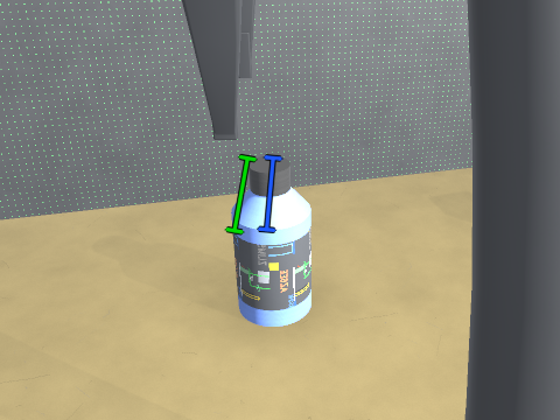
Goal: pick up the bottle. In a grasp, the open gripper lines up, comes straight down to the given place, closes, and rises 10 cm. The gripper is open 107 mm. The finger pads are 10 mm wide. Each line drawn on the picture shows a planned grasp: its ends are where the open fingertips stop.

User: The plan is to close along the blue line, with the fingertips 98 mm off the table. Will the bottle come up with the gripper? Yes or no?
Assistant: Yes
